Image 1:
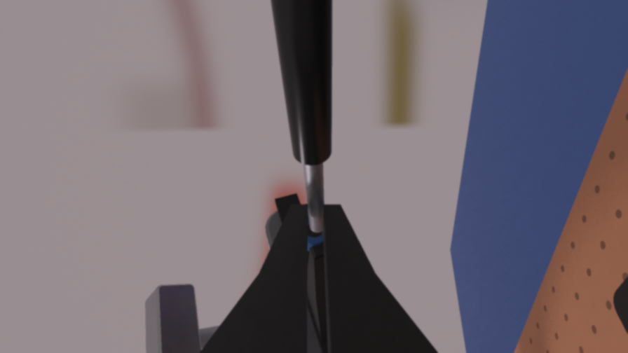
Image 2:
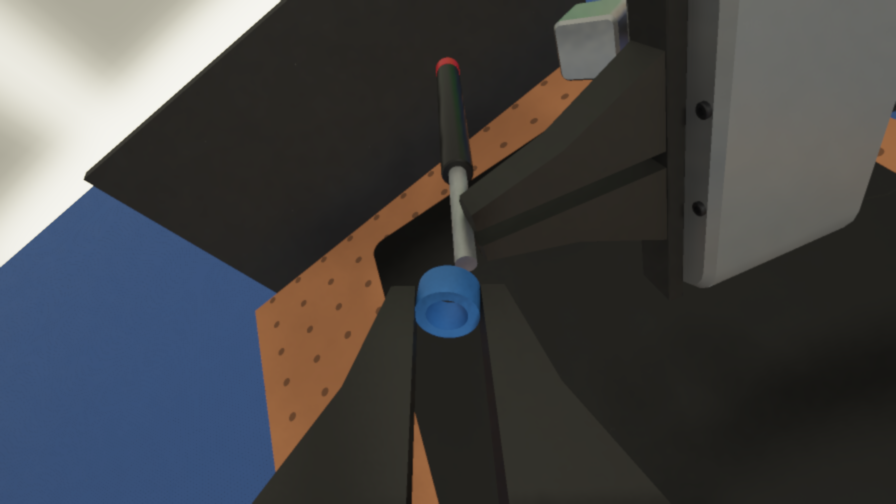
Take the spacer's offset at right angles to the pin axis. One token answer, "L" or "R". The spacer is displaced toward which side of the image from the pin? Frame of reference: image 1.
L

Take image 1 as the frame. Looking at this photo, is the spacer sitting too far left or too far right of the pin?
It's sitting too far left.

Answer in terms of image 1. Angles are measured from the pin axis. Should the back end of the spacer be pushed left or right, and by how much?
Right, 6.0°

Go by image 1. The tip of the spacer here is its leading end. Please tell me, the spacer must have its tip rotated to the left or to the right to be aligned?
To the left.

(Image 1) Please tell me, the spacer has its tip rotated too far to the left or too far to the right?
Too far to the right.

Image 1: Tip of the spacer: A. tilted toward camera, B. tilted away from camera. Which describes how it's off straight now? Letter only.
A

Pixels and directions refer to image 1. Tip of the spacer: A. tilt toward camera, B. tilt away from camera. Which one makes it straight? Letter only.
B

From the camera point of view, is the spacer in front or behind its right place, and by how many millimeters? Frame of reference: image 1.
Behind, 5.1 mm

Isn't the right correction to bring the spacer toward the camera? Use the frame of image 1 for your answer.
Yes

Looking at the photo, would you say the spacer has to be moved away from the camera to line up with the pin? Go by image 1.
No
